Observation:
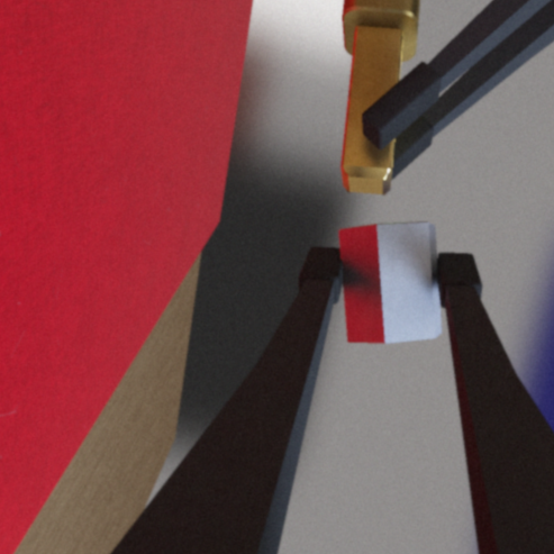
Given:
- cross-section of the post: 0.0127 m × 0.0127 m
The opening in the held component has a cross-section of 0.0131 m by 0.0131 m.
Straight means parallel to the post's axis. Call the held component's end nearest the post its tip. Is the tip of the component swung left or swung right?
It's swung left.
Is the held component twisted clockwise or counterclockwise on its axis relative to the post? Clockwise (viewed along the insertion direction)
Counterclockwise
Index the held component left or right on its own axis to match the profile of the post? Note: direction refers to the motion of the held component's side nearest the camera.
Right
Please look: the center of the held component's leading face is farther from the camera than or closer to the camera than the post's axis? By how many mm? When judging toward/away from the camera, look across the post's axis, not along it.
3.2 mm closer
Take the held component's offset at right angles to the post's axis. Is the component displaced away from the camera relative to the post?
No
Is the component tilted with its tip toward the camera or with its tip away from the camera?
It's tilted 18° with its tip toward the camera.
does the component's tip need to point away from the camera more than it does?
yes
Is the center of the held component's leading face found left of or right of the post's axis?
Right
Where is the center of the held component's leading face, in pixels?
(388, 226)
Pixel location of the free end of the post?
(365, 185)
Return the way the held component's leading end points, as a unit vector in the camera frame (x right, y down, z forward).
[-0.07, -0.99, -0.14]
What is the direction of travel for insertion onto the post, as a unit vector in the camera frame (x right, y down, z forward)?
[0.08, -0.98, 0.18]
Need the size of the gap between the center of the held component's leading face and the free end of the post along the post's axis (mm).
11.9
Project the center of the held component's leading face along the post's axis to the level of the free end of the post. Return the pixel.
(391, 182)
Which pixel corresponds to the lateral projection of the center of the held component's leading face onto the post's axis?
(361, 229)
